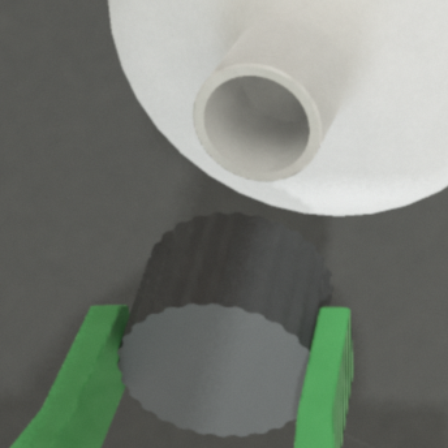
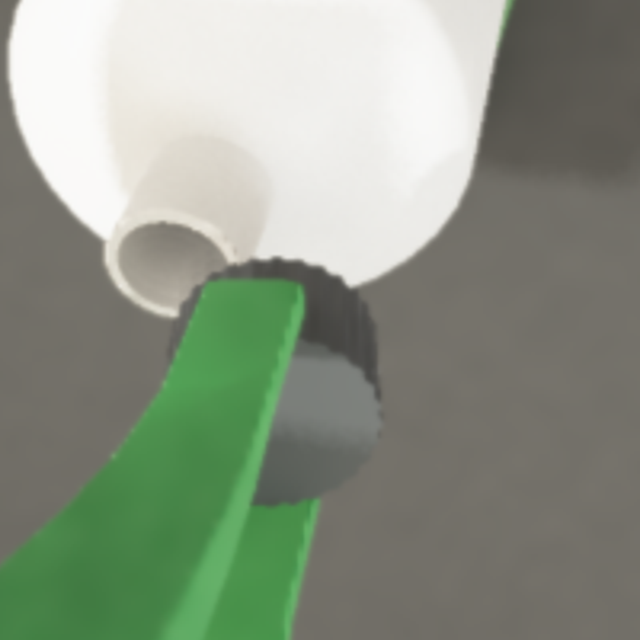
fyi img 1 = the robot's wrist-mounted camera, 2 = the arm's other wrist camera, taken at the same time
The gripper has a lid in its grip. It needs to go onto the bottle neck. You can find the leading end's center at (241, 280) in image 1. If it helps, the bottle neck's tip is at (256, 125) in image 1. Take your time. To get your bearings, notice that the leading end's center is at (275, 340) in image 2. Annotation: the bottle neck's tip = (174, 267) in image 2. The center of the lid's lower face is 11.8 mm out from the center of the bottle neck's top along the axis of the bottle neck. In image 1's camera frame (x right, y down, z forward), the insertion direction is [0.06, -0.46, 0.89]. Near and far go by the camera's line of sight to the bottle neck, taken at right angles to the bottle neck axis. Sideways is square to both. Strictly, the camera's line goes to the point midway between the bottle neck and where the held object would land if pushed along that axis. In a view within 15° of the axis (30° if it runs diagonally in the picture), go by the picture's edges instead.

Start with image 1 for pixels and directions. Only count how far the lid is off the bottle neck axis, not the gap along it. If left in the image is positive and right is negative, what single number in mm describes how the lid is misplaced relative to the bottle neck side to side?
-7.3 mm

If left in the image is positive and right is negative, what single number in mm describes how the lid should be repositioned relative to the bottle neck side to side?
+7.3 mm

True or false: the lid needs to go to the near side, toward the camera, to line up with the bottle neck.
True

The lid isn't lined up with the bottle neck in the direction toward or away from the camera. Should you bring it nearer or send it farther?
Nearer

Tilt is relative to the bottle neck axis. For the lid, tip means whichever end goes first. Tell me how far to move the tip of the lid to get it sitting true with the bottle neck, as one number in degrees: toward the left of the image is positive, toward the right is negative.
-10.3°

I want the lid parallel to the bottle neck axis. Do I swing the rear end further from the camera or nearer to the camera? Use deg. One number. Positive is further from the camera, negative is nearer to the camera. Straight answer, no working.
-7.9

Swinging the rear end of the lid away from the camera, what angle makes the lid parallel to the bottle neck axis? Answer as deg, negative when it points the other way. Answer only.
-7.9
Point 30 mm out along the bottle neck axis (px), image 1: (171, 257)
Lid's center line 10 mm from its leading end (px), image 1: (225, 346)
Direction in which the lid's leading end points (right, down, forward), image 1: [-0.02, -0.63, 0.77]
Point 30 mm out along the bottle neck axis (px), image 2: (81, 464)
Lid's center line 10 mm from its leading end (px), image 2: (273, 400)
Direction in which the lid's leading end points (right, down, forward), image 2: [-0.19, -0.51, 0.84]
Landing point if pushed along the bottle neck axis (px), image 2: (299, 270)
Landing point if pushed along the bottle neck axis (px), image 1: (268, 229)
